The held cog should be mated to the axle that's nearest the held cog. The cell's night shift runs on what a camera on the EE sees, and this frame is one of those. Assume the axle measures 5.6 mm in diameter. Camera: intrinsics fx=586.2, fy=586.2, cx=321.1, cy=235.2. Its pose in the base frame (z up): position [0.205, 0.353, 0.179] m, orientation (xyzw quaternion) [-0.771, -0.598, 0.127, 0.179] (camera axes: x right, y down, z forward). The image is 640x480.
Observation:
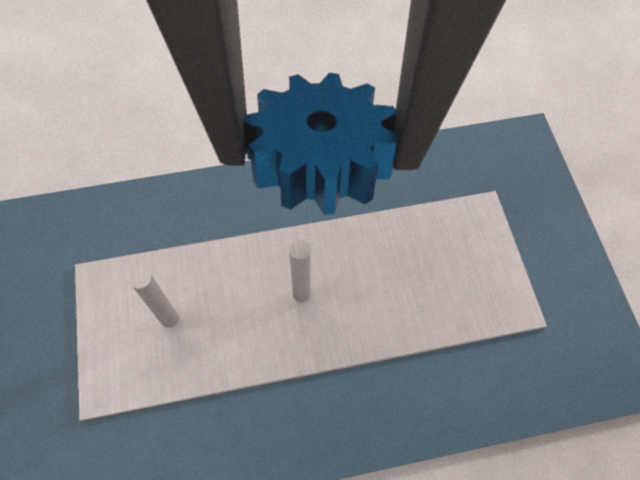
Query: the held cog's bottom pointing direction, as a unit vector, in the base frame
[0.19, -0.06, -0.98]

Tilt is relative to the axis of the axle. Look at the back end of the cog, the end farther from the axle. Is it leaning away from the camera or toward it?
Away

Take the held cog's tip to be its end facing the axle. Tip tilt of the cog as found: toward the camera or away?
As found, the tip is tilted 12° toward the camera.

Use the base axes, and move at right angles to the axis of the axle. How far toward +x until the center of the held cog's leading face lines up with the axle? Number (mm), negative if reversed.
+4.1

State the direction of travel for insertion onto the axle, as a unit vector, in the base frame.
[0.00, 0.00, -1.00]

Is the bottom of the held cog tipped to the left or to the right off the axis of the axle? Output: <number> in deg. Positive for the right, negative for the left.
0

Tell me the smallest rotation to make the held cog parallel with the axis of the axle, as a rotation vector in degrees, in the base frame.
[3, 11, 0]

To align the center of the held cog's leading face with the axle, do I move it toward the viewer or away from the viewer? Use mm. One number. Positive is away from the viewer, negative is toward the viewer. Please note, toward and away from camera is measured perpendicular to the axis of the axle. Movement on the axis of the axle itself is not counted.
-5.4
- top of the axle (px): [299, 249]
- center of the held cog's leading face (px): [320, 158]
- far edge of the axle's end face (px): [299, 239]
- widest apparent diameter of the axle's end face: 22 px
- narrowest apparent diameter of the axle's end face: 20 px
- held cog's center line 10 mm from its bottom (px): [321, 122]
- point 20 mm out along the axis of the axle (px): [298, 213]
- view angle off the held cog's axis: 44°
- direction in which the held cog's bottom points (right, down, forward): [-0.02, 0.60, 0.80]
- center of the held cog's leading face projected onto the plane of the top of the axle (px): [318, 230]
